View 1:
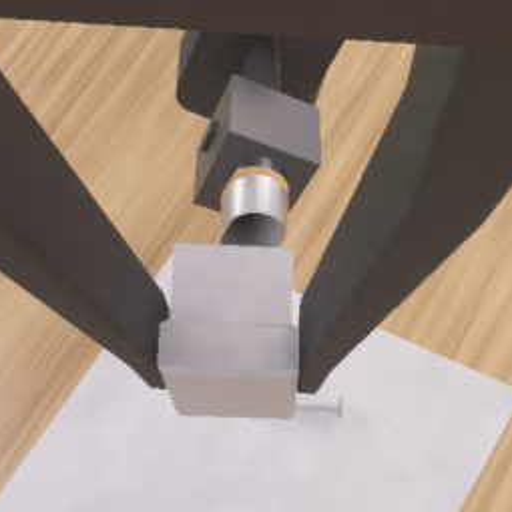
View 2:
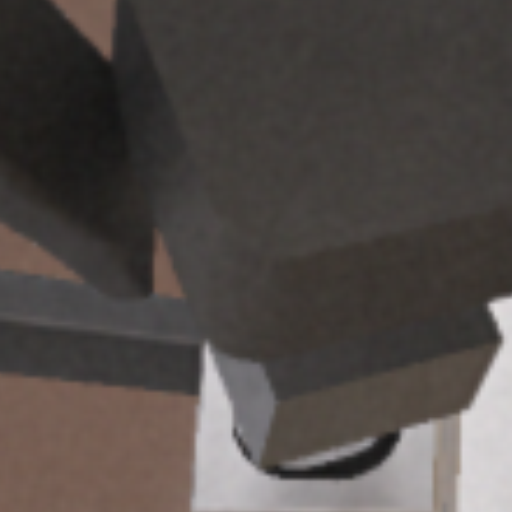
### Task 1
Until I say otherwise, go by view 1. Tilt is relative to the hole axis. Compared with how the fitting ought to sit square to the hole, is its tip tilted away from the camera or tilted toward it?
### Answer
Toward it
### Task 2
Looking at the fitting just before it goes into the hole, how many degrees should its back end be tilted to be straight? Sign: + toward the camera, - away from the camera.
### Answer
+13°
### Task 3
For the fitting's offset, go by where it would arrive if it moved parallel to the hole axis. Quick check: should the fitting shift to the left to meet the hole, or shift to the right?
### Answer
It should shift to the left.
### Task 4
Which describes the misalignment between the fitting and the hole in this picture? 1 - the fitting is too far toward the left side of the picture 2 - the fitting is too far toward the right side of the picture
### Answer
2
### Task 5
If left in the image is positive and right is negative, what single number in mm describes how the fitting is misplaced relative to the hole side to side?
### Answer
-3.0 mm
